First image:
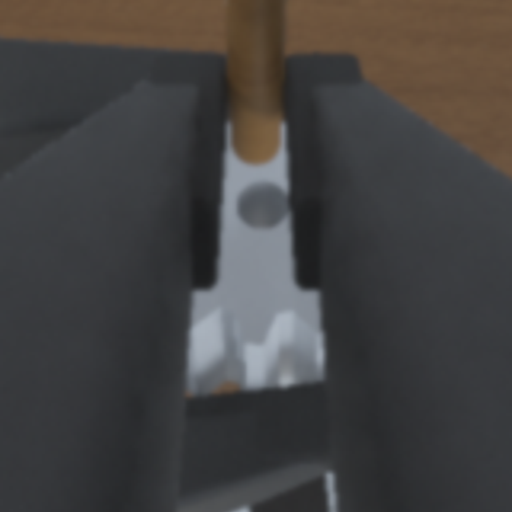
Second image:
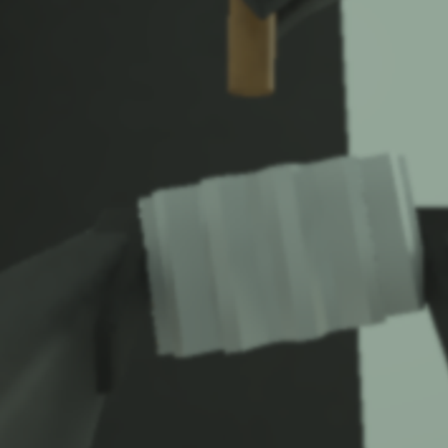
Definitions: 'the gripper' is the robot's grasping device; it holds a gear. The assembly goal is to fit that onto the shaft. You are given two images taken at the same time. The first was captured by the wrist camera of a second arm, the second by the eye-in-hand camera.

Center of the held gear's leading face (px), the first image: (262, 204)
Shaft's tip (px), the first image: (256, 141)
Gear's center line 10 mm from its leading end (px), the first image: (264, 247)
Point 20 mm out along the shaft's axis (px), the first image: (256, 208)
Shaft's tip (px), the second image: (251, 91)
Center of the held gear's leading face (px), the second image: (273, 178)
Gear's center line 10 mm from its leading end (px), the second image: (286, 257)
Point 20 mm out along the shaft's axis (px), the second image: (249, 248)
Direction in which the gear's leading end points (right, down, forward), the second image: [-0.17, -0.97, 0.20]
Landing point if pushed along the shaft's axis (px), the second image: (274, 92)
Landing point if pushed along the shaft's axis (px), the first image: (263, 165)

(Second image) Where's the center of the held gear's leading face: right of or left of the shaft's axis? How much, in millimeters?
3 mm right

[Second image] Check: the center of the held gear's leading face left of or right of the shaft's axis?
Right

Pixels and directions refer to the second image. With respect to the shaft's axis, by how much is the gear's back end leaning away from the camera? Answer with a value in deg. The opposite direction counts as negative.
+1

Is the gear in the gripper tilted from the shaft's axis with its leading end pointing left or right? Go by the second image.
Left

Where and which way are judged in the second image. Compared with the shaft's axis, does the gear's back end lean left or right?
Right

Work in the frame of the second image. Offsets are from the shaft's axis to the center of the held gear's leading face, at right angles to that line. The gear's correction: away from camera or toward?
Toward the camera.

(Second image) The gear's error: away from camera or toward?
Away from the camera.

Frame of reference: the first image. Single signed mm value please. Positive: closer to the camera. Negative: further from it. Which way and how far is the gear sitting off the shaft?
3

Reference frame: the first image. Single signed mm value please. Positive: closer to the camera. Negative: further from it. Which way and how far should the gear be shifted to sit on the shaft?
-3
